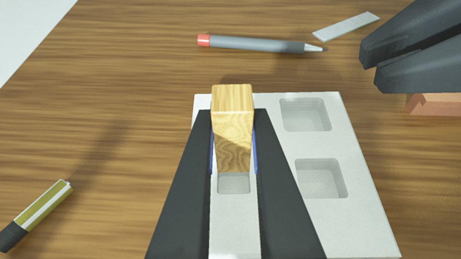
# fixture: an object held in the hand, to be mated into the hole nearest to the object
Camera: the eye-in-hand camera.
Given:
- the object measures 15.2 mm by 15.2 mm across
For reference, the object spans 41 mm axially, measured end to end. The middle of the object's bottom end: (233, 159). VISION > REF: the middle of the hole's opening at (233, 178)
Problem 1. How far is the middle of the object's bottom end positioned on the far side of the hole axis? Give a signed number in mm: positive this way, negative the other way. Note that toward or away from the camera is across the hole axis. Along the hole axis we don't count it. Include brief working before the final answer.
Leading end at (233, 159), hole at (233, 178)
Gap along the axis ≈ 17.7 mm
Pushed straight in, it lands at (233, 177)
Its miss has a component of 1.3 px away from the camera
Scale that way ≈ 1.66 px/mm
Offset = 1.3 / 1.66 = 0.8 mm
Answer: +0.8
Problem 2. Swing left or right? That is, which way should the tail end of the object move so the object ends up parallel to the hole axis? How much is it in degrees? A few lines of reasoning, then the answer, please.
Leading end at (233, 159)
30 mm back along its center line: (232, 117)
If it were straight, that would be at (232, 117)
The difference has a component of 0.0 px left
At about 2.51 px/mm, that's 0.0 / 2.51 = 0.0 mm
Its tail end leans asin(0.0 / 30) = 0° that way
Answer: 0°
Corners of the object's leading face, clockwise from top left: (218, 147), (247, 147), (248, 171), (218, 172)
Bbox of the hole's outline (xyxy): [216, 164, 250, 194]
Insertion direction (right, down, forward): [0.02, 0.63, 0.77]
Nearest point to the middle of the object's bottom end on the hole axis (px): (233, 160)
